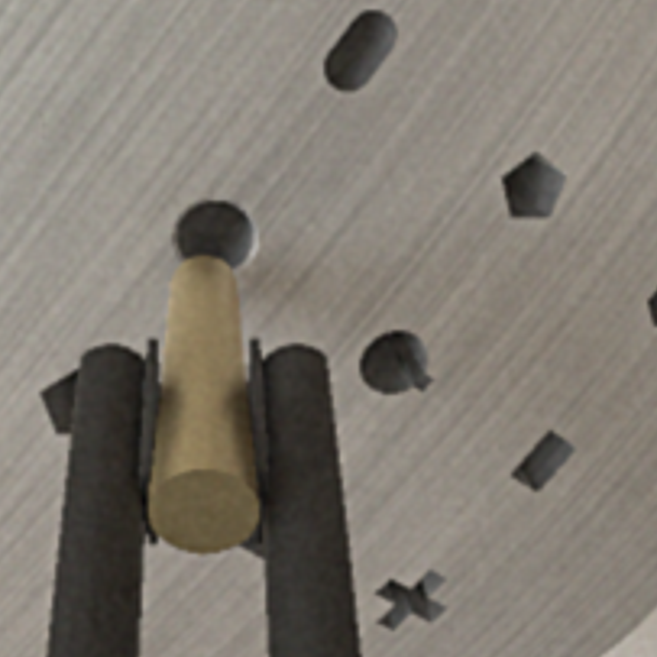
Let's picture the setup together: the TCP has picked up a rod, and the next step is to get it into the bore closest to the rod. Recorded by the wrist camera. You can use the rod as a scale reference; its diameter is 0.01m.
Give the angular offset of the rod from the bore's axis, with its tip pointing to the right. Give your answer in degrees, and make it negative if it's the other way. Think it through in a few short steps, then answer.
Tip at [203, 287]
50 mm back along its center line: [203, 470]
If it were straight, that would be at [216, 452]
The difference has a component of 14.8 px to the left
At about 10.26 px/mm, that's 14.8 / 10.26 = 1.4 mm
Its rear end leans asin(1.4 / 50) = 2° that way, so its tip points to the right
Final answer: +2
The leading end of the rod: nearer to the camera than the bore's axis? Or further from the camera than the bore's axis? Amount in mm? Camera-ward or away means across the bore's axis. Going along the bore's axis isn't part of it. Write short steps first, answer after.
Tip at [203, 287], bore at [215, 238]
Gap along the axis ≈ 6.3 mm
Pushed straight in, it lands at [202, 274]
Its miss has a component of 34.2 px further from the camera
Scale that way ≈ 6.13 px/mm
Offset = 34.2 / 6.13 = 5.6 mm
Final answer: Further, 5.6 mm
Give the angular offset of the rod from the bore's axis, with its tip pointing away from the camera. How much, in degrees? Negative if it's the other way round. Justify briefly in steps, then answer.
Tip at [203, 287]
50 mm back along its center line: [203, 470]
If it were straight, that would be at [216, 452]
The difference has a component of 17.1 px further from the camera
At about 8.57 px/mm, that's 17.1 / 8.57 = 2.0 mm
Its rear end leans asin(2.0 / 50) = 2° that way, so its tip points nearer to the camera
Final answer: -2
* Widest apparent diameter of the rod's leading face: 67 px
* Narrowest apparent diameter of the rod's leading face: 61 px
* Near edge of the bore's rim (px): [211, 201]
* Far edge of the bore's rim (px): [219, 275]
